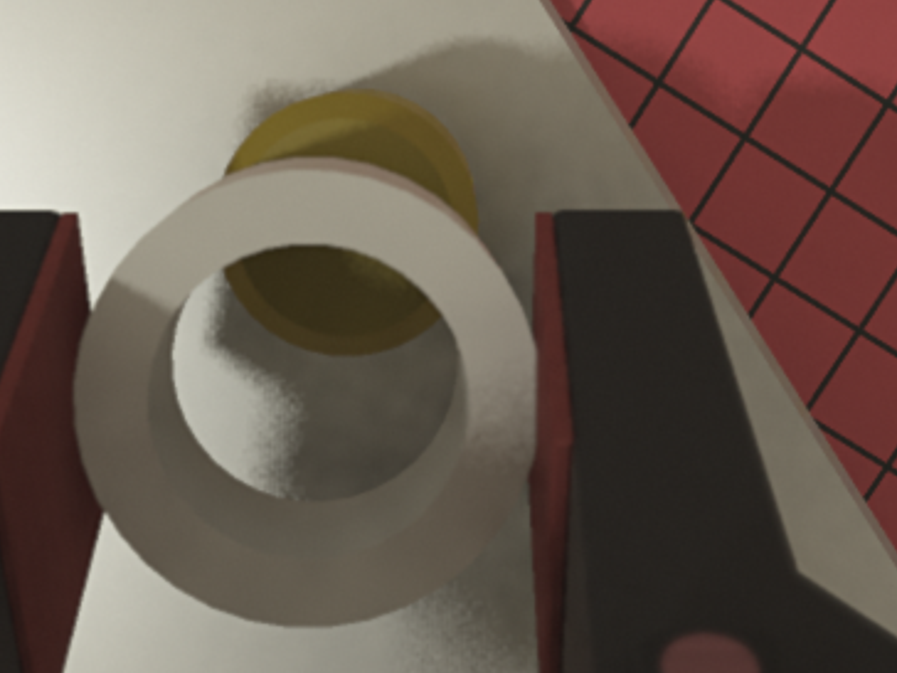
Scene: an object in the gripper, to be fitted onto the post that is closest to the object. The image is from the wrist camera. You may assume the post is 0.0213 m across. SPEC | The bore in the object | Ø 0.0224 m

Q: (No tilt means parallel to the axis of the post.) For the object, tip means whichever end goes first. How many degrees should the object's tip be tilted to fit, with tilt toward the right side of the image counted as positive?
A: 3°
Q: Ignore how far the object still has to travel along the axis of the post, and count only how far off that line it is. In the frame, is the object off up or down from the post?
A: down
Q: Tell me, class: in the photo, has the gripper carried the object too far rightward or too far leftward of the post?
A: It has carried it too far leftward.
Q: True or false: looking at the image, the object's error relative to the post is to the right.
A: False
